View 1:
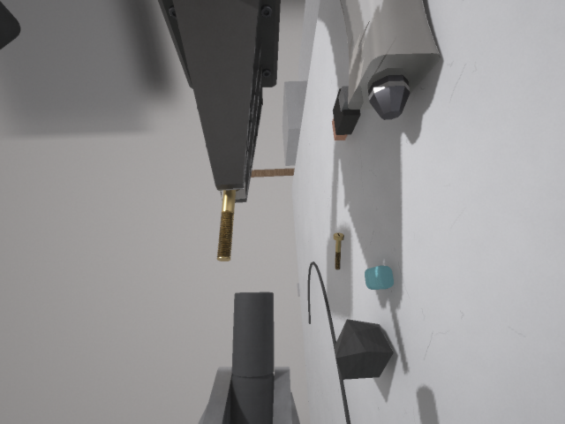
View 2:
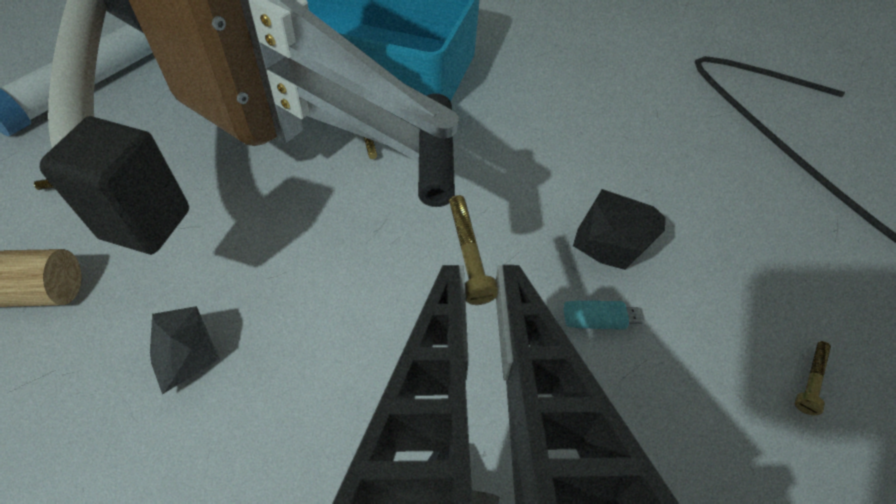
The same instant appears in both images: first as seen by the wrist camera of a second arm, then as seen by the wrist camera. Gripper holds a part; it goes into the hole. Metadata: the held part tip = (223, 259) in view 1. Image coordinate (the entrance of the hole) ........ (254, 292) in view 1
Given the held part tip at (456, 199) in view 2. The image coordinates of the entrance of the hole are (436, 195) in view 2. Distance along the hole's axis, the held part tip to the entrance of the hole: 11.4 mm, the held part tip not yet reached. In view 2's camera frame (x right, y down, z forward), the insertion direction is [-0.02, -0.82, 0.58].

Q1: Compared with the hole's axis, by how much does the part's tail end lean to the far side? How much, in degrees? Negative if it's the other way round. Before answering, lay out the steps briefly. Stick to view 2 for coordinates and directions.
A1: Tip at (456, 199)
30 mm back along its center line: (478, 283)
If it were straight, that would be at (460, 283)
The difference has a component of 1.2 px to the far side
At about 1.93 px/mm, that's 1.2 / 1.93 = 0.6 mm
Its tail end leans asin(0.6 / 30) = 1° that way, so its tip points to the near side
Answer: 1

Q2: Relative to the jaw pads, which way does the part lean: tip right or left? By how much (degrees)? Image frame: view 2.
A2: Left, 10°

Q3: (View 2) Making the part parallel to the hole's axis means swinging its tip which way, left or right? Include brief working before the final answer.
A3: Tip at (456, 199)
30 mm back along its center line: (478, 283)
If it were straight, that would be at (460, 283)
The difference has a component of 18.4 px right
At about 3.67 px/mm, that's 18.4 / 3.67 = 5.0 mm
Its tail end leans asin(5.0 / 30) = 10° that way, so its tip points left
Answer: Right

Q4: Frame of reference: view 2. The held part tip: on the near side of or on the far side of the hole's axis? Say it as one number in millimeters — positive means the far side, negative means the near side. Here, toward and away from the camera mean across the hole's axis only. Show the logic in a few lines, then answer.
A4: View 2: tip at (456, 199), hole at (436, 195)
View 1: tip at (223, 259), hole at (254, 292)
Let g be the gap along the axis, d the offset away from view 2's camera, and s the offset to the right in view 2
s ≈ 6.5 mm
In view 2 it looks 1.2 mm out along the axis: 0.75 g + 0.66 d - 0.02 s = 1.2
In view 1 it looks -10.8 mm across the axis (right is positive): 1.0 d + 0.01 s = -10.8
Solving: g = 11.3 mm, d = -10.9 mm
Answer: -10.9

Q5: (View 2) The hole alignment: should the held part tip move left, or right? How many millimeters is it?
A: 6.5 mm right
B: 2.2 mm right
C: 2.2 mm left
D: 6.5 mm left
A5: D

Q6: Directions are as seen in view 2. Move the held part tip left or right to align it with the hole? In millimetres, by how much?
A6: Left, 6.5 mm

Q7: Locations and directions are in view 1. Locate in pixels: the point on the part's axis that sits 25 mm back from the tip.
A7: (229, 197)

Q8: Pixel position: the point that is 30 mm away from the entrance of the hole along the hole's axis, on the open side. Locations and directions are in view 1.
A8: (255, 203)

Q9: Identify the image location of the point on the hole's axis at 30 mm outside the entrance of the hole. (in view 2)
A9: (437, 270)

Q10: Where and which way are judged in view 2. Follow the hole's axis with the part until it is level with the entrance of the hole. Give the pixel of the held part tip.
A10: (455, 172)

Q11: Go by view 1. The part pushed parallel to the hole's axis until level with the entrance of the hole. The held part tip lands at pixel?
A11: (222, 293)

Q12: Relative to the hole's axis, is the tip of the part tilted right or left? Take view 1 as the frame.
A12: Left
